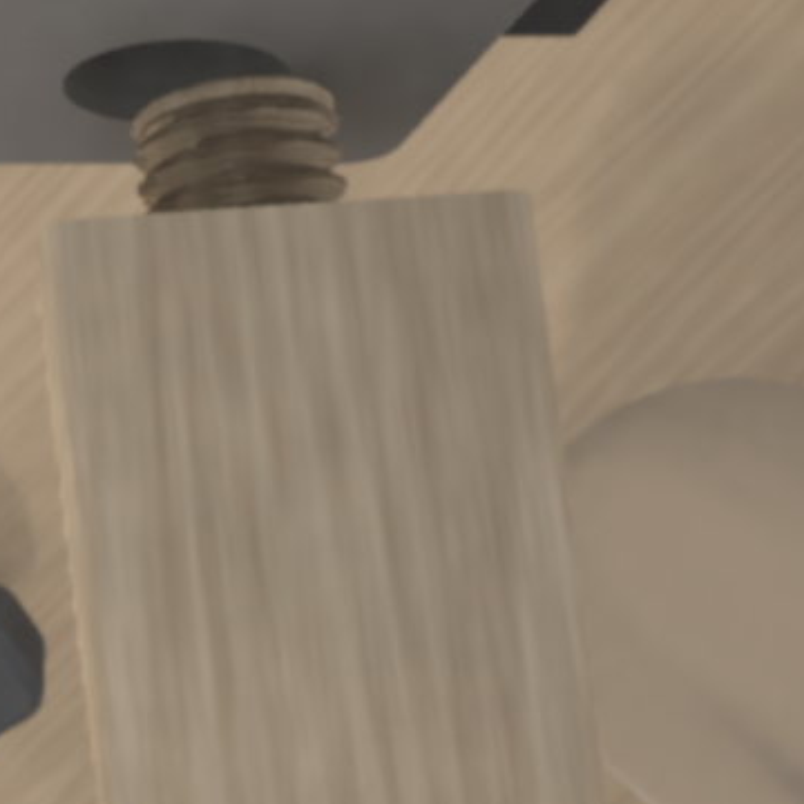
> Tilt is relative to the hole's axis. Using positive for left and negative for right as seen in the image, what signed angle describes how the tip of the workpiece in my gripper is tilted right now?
4°

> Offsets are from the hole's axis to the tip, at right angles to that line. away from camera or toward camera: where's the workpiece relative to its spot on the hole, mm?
away from camera, 3.6 mm

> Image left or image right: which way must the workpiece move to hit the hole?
Image left

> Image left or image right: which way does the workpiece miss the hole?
Image right

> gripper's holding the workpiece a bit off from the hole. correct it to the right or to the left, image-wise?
to the left
